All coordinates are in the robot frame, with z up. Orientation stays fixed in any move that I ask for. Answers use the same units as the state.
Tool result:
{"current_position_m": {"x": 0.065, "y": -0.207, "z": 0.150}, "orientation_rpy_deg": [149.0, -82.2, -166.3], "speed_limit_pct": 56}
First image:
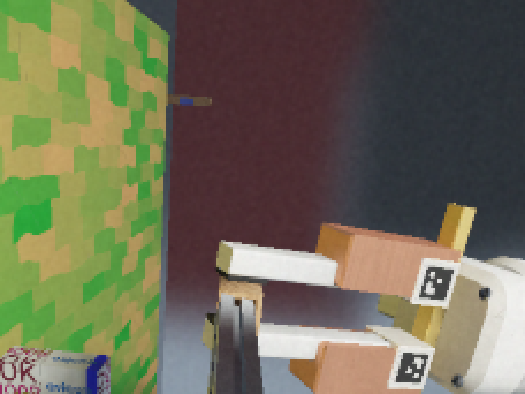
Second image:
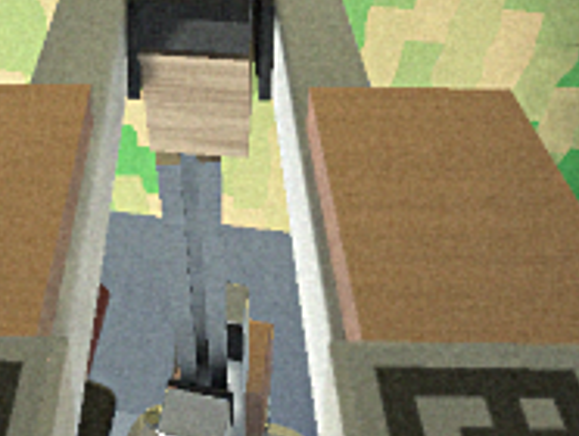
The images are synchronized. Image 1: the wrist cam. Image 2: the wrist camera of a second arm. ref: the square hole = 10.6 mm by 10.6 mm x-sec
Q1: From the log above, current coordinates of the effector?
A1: {"x": 0.065, "y": -0.207, "z": 0.150}
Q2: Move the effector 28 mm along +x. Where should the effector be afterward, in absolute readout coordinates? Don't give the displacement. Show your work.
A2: Now at {"x": 0.065, "y": -0.207, "z": 0.150}
Move by {"x": 0.028, "y": 0.000, "z": 0.000}
x: 0.065 + 0.028 = 0.093
y: -0.207 + 0.000 = -0.207
z: 0.150 + 0.000 = 0.150
Answer: {"x": 0.093, "y": -0.207, "z": 0.150}
